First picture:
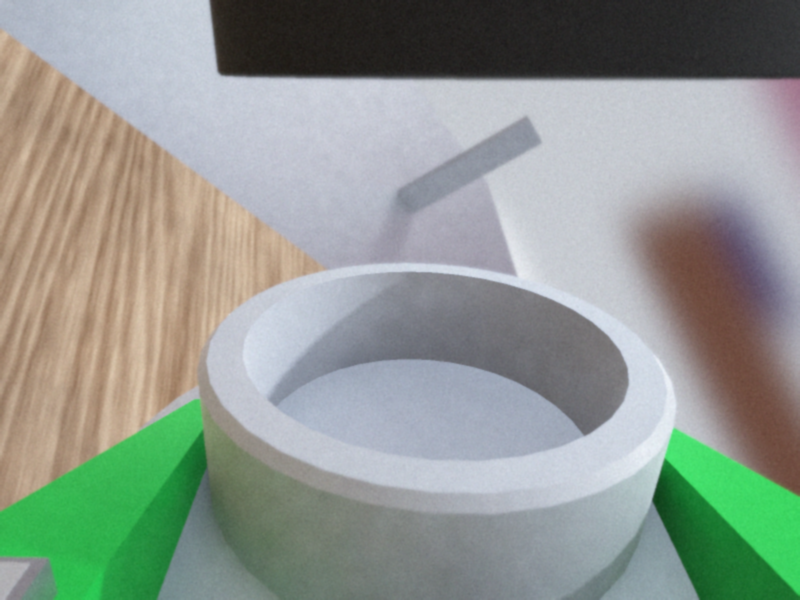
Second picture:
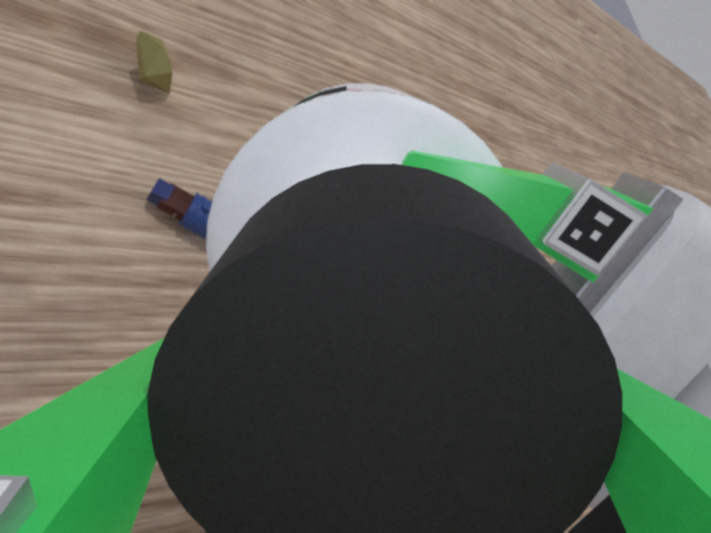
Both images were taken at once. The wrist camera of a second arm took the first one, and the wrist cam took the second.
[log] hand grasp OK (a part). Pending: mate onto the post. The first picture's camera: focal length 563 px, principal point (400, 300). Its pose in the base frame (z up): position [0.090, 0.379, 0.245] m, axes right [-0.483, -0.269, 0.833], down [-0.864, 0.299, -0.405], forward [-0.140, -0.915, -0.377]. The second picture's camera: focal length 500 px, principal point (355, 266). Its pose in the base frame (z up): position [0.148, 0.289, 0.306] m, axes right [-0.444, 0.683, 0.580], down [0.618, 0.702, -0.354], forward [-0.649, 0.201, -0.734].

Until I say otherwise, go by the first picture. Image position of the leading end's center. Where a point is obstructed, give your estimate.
(508, 74)
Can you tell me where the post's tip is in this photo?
(434, 338)
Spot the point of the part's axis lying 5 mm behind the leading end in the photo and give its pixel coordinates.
(511, 20)
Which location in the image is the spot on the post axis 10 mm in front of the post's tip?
(440, 258)
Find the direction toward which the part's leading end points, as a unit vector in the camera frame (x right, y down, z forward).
[0.00, 0.92, 0.38]
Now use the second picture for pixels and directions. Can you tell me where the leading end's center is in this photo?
(378, 328)
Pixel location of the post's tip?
(367, 291)
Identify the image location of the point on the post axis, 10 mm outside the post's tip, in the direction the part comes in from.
(369, 310)
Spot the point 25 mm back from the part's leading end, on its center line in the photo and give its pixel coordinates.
(380, 429)
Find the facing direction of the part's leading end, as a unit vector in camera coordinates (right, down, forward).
[0.03, -0.39, 0.92]
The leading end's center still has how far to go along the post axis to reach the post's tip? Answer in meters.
0.0291 m
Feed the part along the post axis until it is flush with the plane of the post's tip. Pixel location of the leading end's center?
(370, 265)
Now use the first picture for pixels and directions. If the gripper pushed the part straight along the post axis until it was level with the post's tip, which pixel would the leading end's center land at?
(478, 329)
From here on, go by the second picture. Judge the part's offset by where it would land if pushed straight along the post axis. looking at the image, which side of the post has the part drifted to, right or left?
right
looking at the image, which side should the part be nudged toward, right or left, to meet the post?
left
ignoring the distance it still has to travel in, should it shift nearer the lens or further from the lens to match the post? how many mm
further from the lens, 6.2 mm
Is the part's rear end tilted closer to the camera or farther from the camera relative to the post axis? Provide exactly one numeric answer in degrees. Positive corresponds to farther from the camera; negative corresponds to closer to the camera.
1
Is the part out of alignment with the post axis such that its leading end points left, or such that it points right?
Right
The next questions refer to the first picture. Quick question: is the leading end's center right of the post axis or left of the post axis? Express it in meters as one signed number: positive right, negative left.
0.0052
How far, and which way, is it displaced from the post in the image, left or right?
5.2 mm right
